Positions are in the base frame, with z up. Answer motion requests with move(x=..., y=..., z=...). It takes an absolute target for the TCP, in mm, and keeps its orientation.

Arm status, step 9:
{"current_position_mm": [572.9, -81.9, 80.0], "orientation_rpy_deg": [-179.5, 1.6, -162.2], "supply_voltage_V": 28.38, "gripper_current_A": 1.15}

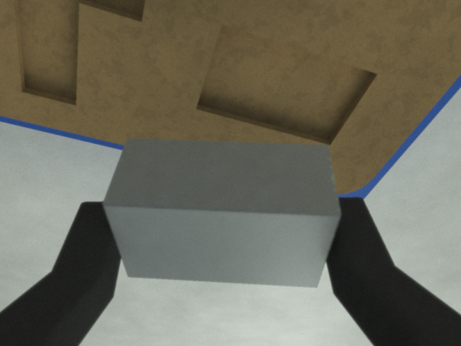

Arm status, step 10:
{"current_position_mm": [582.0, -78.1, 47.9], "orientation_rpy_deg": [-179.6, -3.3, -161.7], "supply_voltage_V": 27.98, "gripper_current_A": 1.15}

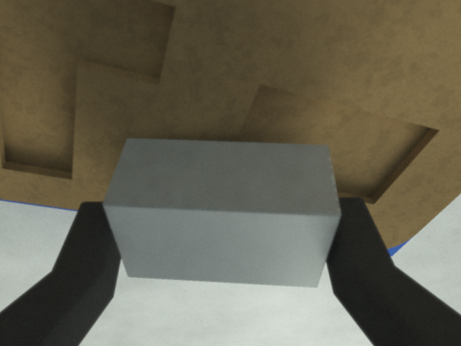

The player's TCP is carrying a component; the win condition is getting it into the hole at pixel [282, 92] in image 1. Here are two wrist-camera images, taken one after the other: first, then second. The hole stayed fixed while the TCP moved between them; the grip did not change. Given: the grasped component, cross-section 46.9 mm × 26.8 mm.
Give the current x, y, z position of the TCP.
[582.0, -78.1, 47.9]
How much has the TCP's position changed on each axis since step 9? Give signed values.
[9.1, 3.8, -32.1]
